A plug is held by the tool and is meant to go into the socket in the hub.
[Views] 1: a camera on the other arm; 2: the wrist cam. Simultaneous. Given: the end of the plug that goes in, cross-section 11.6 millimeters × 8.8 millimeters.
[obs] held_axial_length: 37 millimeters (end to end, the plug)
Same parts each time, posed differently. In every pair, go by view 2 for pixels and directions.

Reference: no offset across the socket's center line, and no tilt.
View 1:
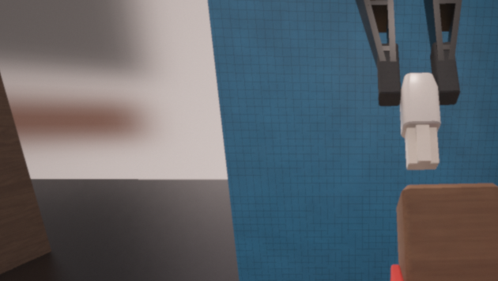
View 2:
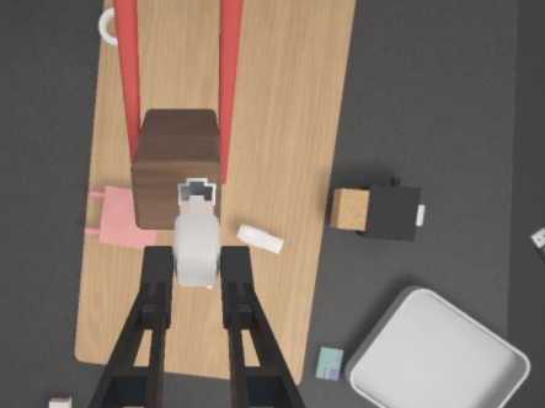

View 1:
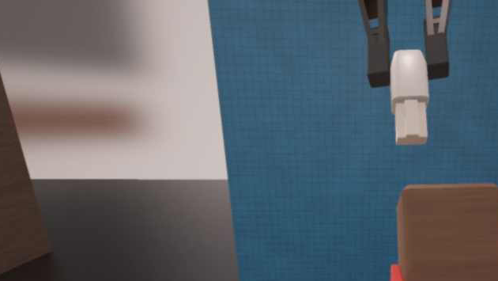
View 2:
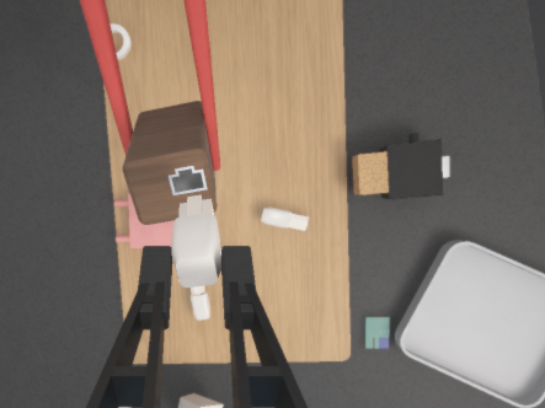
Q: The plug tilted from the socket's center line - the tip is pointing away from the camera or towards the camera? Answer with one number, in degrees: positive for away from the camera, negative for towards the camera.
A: 0.0

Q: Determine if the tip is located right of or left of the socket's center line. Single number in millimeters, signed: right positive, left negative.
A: +3.7

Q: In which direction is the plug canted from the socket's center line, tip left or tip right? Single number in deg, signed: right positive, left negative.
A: 0.0

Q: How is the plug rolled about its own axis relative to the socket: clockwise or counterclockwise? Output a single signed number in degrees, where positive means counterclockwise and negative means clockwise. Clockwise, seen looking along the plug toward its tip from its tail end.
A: -1.3

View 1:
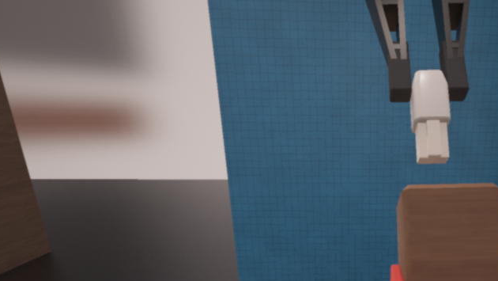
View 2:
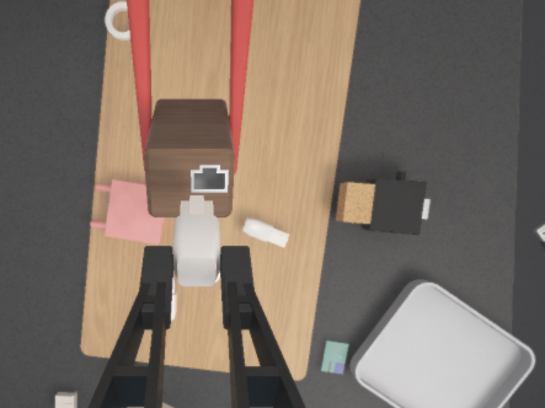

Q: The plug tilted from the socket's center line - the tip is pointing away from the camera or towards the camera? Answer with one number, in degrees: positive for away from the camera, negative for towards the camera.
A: 0.0

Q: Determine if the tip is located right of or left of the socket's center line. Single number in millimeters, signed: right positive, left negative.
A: -5.0

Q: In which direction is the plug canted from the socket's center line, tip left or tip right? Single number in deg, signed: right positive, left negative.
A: 0.0

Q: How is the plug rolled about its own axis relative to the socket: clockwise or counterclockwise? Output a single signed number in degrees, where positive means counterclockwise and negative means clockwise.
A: 0.0

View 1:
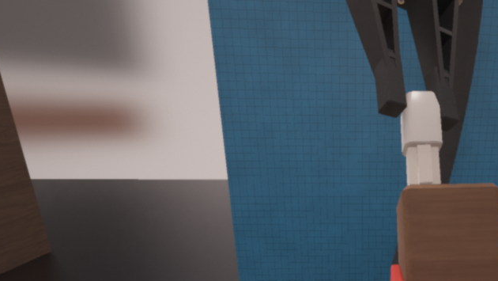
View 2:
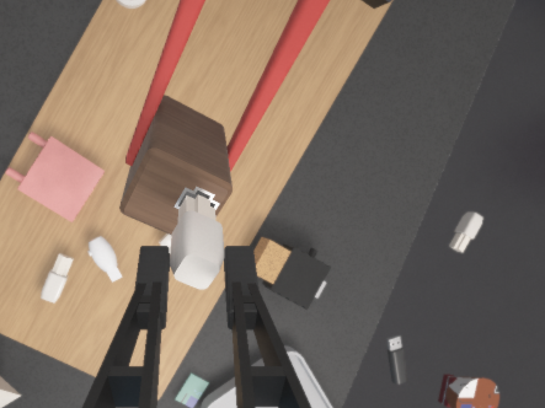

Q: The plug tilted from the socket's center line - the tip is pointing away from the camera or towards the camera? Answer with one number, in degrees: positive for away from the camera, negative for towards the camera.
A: +0.1

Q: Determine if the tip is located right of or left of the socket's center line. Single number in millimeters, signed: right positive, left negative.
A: 0.0

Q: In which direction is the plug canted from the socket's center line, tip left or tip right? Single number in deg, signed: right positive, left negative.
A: +0.2

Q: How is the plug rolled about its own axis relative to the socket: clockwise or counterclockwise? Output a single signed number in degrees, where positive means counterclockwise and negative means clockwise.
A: 0.0

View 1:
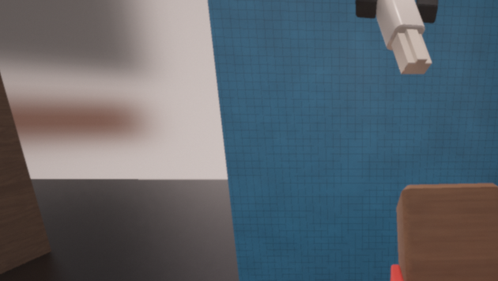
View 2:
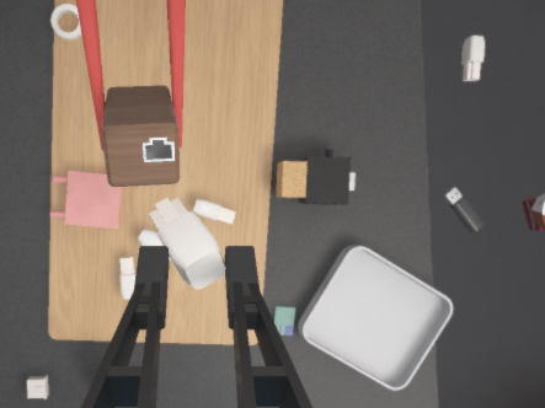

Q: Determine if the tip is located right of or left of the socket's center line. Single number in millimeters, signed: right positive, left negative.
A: 0.0

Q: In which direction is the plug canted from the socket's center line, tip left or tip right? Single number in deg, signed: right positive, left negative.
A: -14.8

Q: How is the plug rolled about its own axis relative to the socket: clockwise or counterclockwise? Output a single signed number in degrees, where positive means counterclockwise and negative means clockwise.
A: +20.6

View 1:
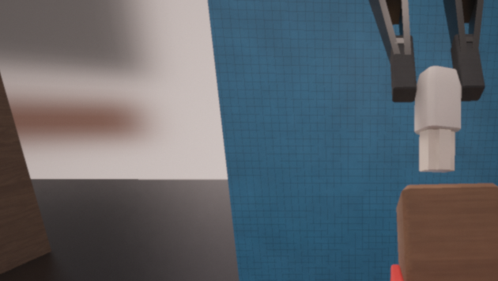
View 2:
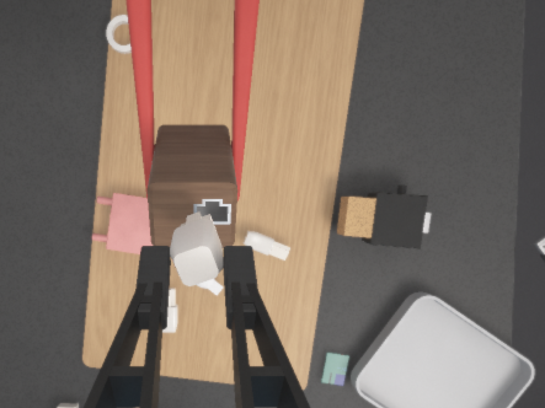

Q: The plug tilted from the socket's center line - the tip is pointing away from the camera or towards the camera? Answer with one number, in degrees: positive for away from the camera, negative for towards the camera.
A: +15.2

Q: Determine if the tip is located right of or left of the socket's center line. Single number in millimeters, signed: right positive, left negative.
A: -5.4

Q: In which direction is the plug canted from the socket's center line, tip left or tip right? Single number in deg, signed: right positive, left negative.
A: +0.7

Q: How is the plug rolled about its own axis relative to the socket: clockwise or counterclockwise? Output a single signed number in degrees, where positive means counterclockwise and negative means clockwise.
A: +21.1
